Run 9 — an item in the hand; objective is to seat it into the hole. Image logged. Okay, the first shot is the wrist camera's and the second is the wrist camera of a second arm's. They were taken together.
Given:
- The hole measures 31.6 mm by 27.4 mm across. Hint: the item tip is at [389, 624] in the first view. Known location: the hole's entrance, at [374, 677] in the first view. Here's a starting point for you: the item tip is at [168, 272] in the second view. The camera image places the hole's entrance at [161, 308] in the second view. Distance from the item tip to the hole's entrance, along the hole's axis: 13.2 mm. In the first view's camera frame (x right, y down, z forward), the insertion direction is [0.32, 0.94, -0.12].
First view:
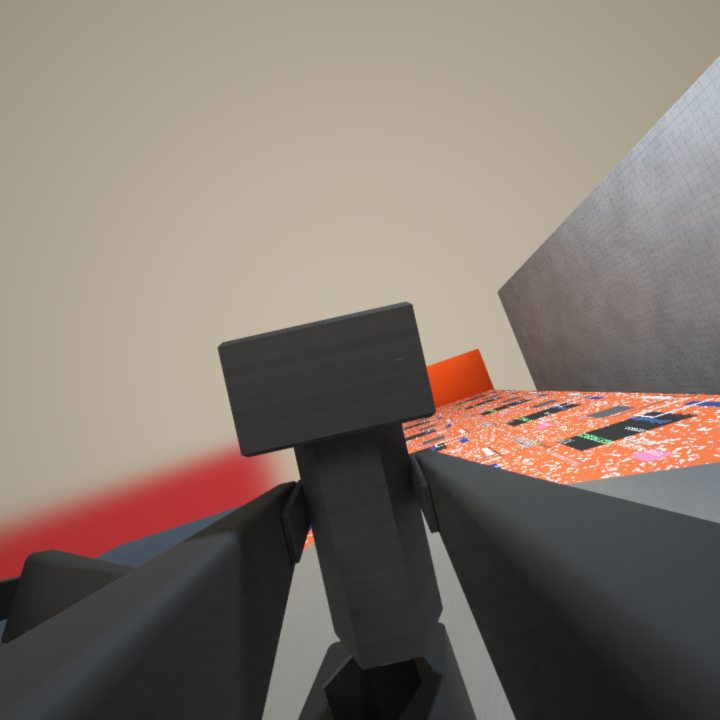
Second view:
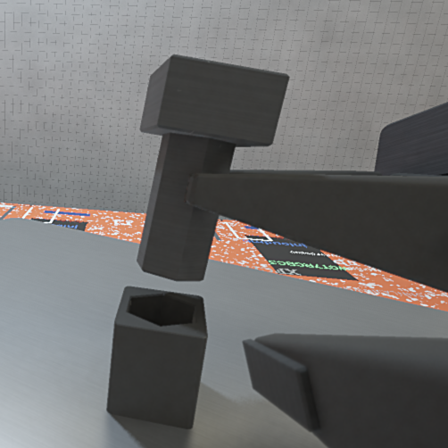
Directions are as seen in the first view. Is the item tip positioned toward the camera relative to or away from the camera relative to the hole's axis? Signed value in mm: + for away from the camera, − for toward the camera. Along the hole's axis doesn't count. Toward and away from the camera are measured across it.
-4.5

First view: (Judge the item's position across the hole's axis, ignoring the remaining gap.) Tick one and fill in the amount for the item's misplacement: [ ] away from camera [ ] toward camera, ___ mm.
Toward camera, 4.5 mm

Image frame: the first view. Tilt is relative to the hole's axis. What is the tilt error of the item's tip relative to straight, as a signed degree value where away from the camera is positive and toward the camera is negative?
+8°

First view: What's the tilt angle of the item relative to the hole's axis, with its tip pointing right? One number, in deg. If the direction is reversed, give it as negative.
-5

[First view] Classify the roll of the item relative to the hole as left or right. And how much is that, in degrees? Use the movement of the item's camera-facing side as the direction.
right, 12°

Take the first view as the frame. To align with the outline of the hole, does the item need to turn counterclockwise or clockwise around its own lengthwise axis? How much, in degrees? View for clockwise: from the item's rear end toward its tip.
clockwise, 12°

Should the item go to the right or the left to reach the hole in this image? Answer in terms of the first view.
The left

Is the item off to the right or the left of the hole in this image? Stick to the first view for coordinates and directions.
The right
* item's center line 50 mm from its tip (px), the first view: [350, 446]
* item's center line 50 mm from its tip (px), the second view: [194, 156]
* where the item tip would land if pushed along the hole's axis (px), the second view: [164, 299]
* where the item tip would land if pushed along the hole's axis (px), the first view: [406, 674]
